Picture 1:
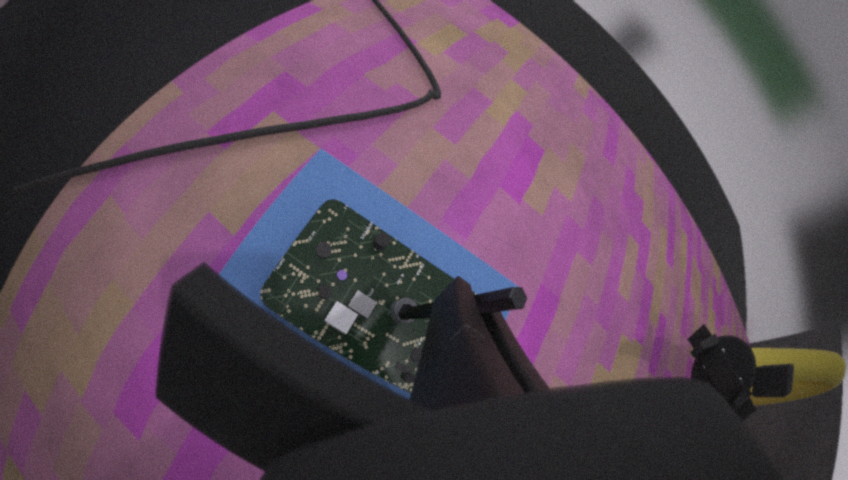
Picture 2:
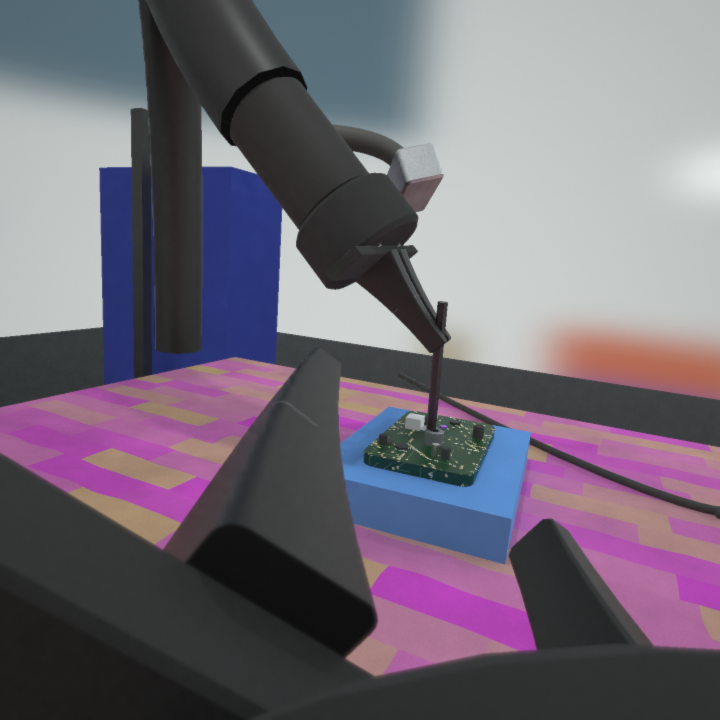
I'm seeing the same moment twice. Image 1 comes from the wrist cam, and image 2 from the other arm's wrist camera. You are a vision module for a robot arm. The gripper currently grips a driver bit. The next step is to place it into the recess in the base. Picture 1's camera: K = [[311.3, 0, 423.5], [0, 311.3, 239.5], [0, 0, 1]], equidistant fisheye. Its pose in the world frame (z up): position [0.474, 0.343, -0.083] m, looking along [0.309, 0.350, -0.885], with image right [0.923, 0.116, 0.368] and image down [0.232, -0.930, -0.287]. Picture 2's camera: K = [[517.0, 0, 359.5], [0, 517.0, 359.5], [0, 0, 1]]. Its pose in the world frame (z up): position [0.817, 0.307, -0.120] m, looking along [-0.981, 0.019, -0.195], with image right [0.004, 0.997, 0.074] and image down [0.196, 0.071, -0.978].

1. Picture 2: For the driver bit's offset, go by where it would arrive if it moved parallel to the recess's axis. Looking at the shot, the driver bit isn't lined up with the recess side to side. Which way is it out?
Left

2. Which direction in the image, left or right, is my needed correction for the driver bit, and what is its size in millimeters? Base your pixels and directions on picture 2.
Right, 2.2 mm

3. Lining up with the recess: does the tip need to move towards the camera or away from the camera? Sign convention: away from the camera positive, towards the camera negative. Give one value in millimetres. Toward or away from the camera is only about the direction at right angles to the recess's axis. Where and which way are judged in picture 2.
-1.0

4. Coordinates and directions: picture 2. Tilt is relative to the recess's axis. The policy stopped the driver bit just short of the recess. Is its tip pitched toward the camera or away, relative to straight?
Its tip is pitched away from the camera.

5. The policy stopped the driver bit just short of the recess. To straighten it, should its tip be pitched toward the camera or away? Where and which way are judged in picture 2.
Its tip should be pitched toward the camera.
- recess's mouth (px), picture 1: (406, 310)
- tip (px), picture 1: (403, 313)
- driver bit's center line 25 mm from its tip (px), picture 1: (426, 311)
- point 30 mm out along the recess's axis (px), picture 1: (432, 303)
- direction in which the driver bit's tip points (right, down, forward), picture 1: [-0.41, 0.26, 0.88]
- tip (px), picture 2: (430, 429)
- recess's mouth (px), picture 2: (434, 430)
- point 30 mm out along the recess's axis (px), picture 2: (439, 382)
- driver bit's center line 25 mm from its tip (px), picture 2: (434, 389)
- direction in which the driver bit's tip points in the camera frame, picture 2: [-0.05, 0.97, 0.24]
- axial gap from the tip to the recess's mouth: 0.3 mm
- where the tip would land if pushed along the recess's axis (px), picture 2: (430, 429)
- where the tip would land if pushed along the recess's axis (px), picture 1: (403, 314)
